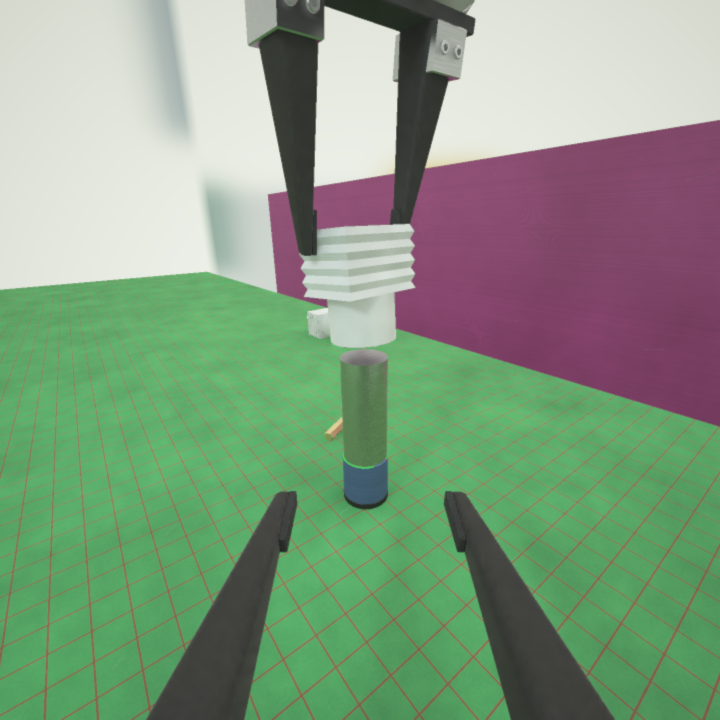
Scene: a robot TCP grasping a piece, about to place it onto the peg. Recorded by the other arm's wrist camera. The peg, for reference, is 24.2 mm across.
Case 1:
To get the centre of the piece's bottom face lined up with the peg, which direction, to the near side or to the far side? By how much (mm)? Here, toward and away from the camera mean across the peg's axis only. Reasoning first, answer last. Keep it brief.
Lower end at x=363, y=338, peg at x=363, y=356
Gap along the axis ≈ 7.2 mm
Pushed straight on, it lands at x=363, y=351
Its miss has a component of 5.0 px to the far side
Scale that way ≈ 0.65 px/mm
Offset = 5.0 / 0.65 = 7.7 mm
Final answer: near side, 7.7 mm

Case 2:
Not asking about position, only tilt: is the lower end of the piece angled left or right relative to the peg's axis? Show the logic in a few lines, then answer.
Lower end at x=363, y=338
50 mm back along its center line: x=356, y=237
If it were straight, that would be at x=361, y=237
The difference has a component of 5.1 px left
At about 2.12 px/mm, that's 5.1 / 2.12 = 2.4 mm
Its rear end leans asin(2.4 / 50) = 3° that way, so its lower end points right
Final answer: right

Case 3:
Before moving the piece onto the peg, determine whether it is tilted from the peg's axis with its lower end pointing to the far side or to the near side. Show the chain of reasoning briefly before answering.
If it were straight, the piece would be seen about 73° from end-on
It's seen about 75° from end-on
Its rear end leans 75 - 73 = 2° to the far side, so its lower end points to the near side
Final answer: near side
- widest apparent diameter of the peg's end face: 48 px
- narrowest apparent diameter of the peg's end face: 16 px
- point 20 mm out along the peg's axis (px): x=363, y=318
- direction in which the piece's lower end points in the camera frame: [0.07, 0.95, 0.31]
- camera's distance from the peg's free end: 18.7 cm
